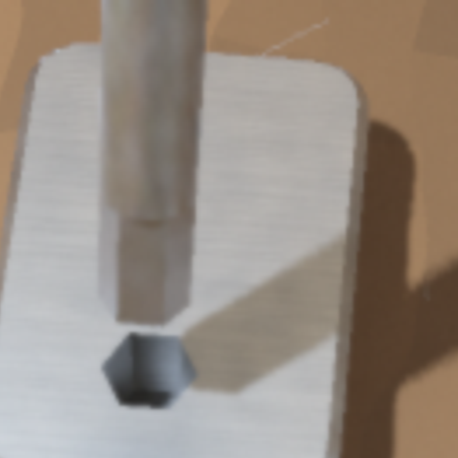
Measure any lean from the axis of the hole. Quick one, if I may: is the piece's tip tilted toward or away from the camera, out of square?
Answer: Toward
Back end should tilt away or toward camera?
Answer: toward
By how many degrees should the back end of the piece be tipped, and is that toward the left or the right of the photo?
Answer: 6°, toward the left.
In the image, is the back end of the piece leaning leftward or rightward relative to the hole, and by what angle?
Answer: Rightward, 6°
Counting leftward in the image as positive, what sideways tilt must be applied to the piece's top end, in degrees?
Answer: 6°
